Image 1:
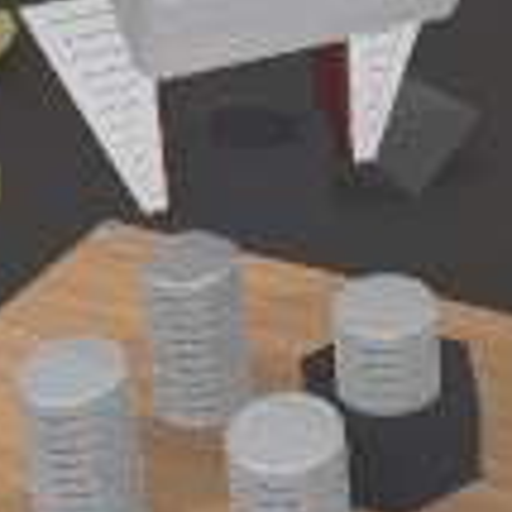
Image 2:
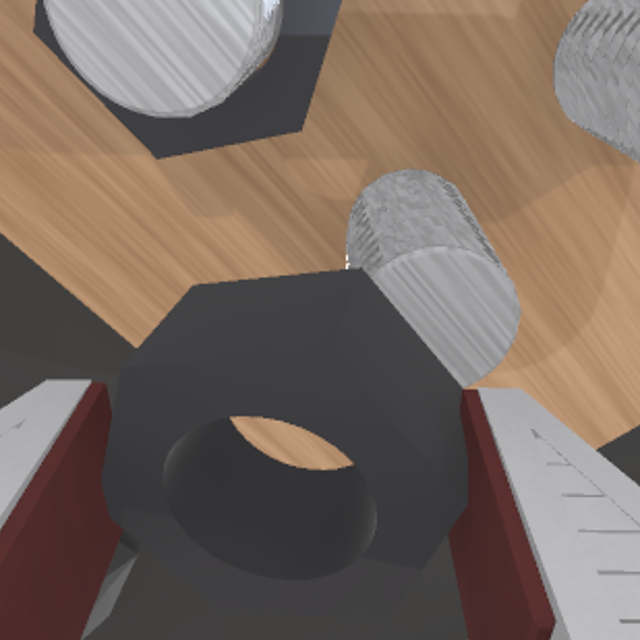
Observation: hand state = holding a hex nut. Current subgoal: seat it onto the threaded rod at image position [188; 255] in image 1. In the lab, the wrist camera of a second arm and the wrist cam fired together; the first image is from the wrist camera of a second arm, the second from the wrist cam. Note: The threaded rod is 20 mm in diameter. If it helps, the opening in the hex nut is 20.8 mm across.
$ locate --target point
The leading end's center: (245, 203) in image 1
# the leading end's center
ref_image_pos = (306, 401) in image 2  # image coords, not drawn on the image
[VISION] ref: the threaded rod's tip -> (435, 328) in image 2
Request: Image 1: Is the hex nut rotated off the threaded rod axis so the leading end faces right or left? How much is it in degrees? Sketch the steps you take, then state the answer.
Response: Leading end at (245, 203)
10 mm back along its center line: (249, 158)
If it were straight, that would be at (241, 160)
The difference has a component of 8.4 px right
At about 5.01 px/mm, that's 8.4 / 5.01 = 1.7 mm
Its tail end leans asin(1.7 / 10) = 10° that way, so its leading end points left
Answer: left, 10°
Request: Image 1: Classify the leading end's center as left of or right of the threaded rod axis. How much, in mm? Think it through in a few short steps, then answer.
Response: Leading end at (245, 203), threaded rod at (188, 255)
Gap along the axis ≈ 3.4 mm
Pushed straight on, it lands at (246, 218)
Its miss has a component of 61.7 px right
Scale that way ≈ 5.06 px/mm
Offset = 61.7 / 5.06 = 12.2 mm
Answer: right, 12.2 mm
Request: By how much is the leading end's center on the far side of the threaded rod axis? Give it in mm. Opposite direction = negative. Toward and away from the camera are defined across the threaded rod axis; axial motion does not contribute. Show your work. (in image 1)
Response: Image 1: leading end at (245, 203), threaded rod at (188, 255)
Image 2: leading end at (306, 401), threaded rod at (435, 328)
Let g be the gap along the axis, d the offset away from image 1's camera, and s the offset to the right in image 1
s ≈ 12.2 mm
In image 1 it looks 8.7 mm out along the axis: 0.85 g + 0.53 d - 0.01 s = 8.7
In image 2 it looks -16.5 mm across the axis (right is positive): -0.55 d - 0.84 s = -16.5
Solving: g = 3.3 mm, d = 11.4 mm
Answer: 11.4
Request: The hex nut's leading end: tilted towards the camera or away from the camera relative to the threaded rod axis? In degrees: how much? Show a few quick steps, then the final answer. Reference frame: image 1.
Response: Leading end at (245, 203)
10 mm back along its center line: (249, 158)
If it were straight, that would be at (241, 160)
The difference has a component of 1.5 px away from the camera
At about 2.4 px/mm, that's 1.5 / 2.4 = 0.6 mm
Its tail end leans asin(0.6 / 10) = 3° that way, so its leading end points towards the camera
Answer: towards, 3°
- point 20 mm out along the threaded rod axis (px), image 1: (178, 165)
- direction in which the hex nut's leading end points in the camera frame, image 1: [-0.11, 0.96, 0.27]
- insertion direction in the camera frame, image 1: [0.04, 0.93, 0.36]
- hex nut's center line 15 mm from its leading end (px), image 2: (273, 490)
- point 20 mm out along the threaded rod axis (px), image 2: (465, 435)
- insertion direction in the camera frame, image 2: [0.00, -0.52, 0.85]
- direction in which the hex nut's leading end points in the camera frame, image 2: [0.18, -0.53, 0.83]
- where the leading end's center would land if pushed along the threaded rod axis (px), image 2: (308, 385)
